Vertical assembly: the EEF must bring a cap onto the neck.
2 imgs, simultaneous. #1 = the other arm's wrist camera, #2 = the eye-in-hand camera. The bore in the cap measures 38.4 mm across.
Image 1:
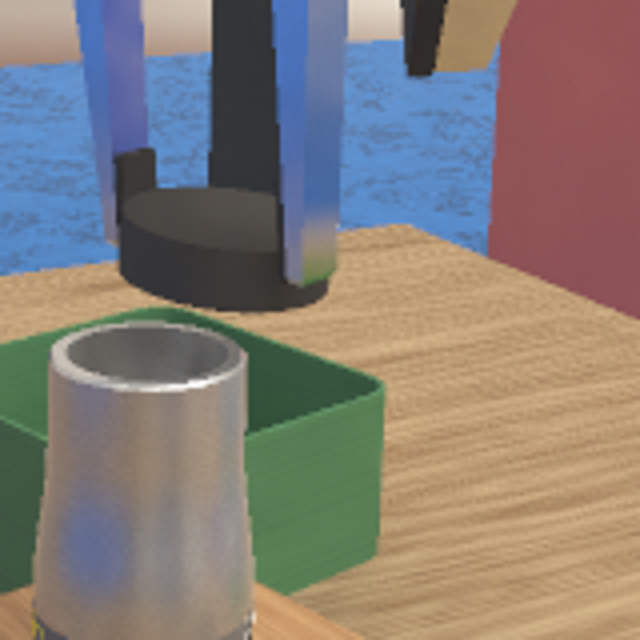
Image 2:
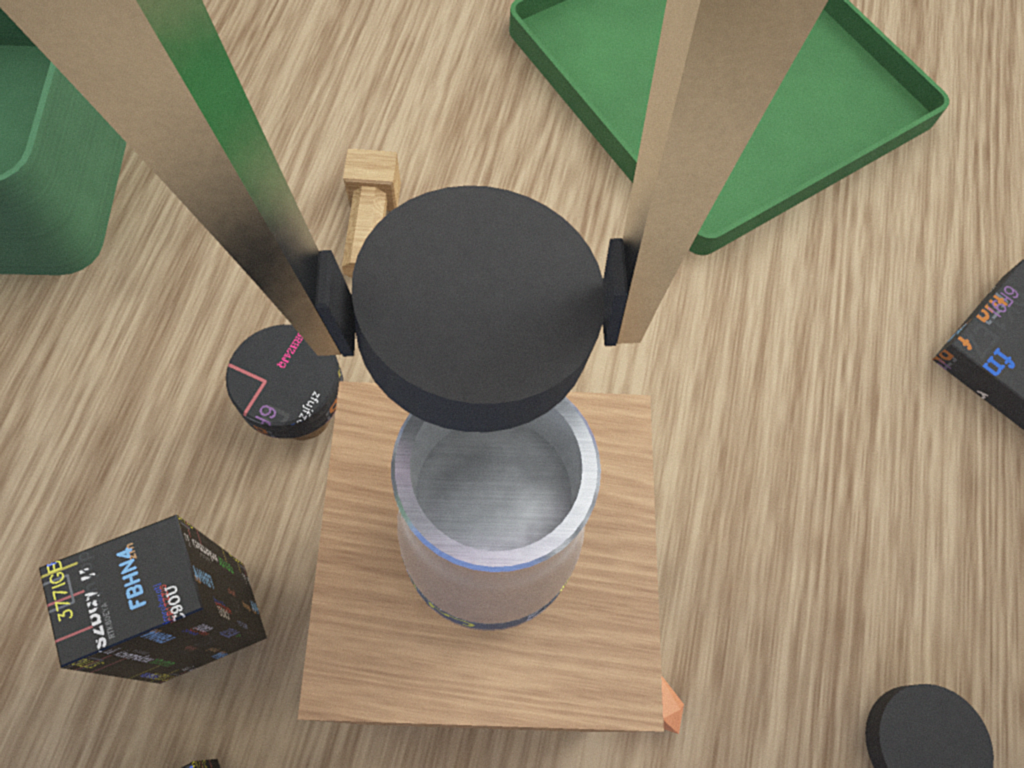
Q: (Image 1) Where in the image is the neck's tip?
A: (147, 352)
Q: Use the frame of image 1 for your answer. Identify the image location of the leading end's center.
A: (223, 276)
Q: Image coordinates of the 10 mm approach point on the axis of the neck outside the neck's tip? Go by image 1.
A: (148, 300)
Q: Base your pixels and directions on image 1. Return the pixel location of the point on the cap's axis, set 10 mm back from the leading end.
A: (228, 227)
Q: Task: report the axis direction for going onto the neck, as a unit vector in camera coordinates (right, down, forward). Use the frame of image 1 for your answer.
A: [-0.03, 0.97, 0.23]
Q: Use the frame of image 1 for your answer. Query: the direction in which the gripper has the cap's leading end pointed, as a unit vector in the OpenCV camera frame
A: [-0.11, 0.96, 0.26]
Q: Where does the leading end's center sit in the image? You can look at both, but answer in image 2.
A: (474, 323)
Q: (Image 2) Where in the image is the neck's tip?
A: (496, 464)
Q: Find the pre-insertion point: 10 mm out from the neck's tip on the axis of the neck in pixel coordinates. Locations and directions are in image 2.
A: (498, 446)
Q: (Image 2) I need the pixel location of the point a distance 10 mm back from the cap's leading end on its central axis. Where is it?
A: (479, 293)
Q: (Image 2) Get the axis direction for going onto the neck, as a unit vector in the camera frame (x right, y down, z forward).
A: [-0.04, 0.39, 0.92]
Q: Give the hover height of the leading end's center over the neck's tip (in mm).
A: 9
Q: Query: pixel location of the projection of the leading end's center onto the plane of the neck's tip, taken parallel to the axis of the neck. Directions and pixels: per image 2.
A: (474, 347)
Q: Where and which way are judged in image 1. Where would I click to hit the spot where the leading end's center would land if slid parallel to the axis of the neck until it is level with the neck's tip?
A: (221, 322)
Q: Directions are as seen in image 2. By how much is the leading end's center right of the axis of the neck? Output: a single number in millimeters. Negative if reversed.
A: -5
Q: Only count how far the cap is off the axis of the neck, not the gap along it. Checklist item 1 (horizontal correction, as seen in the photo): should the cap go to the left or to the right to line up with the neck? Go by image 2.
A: Right
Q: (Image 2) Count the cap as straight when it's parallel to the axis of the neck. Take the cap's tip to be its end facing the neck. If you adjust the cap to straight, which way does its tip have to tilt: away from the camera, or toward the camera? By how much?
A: Away from the camera, 2 degrees
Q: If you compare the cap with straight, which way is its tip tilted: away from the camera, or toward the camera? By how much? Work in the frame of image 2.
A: Toward the camera, 2 degrees
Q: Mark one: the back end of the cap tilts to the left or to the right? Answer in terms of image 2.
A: right
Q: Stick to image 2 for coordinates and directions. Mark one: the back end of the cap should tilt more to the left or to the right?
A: left
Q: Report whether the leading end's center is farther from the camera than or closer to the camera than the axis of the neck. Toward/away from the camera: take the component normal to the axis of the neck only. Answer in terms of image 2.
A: Farther
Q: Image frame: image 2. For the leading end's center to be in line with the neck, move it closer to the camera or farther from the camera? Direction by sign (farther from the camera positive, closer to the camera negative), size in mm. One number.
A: -23
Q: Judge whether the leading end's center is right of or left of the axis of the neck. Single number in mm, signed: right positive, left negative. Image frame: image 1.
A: 14
